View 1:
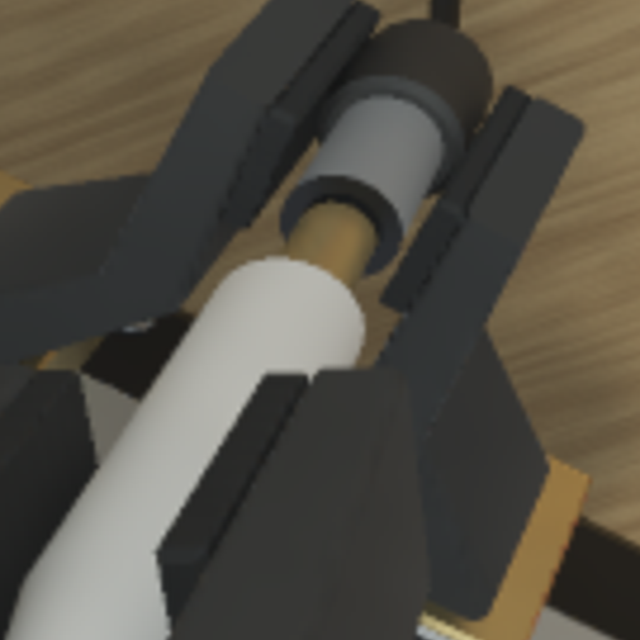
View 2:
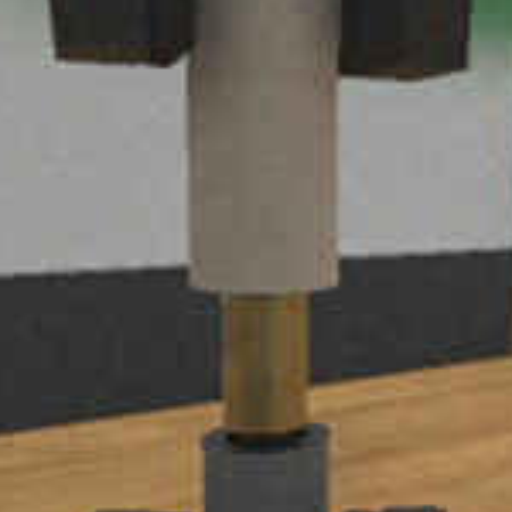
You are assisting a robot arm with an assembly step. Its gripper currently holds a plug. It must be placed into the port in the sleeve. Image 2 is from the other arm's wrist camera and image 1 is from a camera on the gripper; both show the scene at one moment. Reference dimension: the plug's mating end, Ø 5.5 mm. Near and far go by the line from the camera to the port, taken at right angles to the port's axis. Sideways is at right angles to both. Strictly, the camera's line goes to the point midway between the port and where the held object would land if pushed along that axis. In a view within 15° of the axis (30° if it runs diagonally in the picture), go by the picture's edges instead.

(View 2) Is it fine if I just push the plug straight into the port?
Yes. It's lined up and straight, so slide it straight in.
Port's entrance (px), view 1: (341, 227)
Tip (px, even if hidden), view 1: (340, 230)
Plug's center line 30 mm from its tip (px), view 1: (166, 537)
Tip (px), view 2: (266, 434)
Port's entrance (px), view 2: (267, 436)
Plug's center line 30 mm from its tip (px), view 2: (263, 8)
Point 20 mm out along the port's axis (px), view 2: (264, 157)
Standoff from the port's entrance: 0 mm
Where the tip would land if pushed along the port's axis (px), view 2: (266, 436)
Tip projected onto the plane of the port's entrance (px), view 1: (340, 228)
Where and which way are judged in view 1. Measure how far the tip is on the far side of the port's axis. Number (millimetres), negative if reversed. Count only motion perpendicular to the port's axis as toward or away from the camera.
0
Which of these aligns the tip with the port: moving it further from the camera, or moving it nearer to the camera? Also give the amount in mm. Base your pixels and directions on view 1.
0 mm
